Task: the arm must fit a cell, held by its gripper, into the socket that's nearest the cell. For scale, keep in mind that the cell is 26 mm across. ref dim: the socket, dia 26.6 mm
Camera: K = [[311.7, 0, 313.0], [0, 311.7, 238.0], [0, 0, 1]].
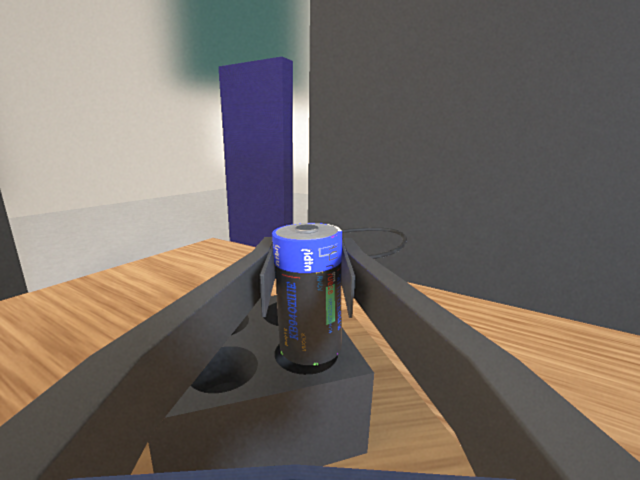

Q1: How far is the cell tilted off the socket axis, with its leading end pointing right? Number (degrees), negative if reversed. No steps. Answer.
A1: +3
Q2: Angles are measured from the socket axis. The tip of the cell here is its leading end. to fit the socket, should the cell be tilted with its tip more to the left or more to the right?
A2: left
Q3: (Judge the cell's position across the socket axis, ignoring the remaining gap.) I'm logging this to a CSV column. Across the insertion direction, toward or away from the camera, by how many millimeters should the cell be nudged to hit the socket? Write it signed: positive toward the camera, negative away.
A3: 2
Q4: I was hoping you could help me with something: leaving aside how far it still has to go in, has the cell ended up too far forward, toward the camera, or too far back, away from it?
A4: back
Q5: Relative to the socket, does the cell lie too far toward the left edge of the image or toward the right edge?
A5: It lies too far toward the right edge.
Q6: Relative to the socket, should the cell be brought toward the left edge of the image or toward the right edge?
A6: It should be brought toward the left edge.
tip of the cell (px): (310, 345)
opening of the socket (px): (306, 352)
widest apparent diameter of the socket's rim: 64 px
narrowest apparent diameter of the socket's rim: 40 px
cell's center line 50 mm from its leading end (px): (306, 230)
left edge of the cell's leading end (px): (280, 346)
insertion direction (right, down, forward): [-0.02, 0.96, 0.29]
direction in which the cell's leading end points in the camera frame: [0.03, 0.96, 0.28]
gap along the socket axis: 2 mm
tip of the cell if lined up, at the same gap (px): (306, 347)
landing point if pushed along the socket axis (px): (310, 350)
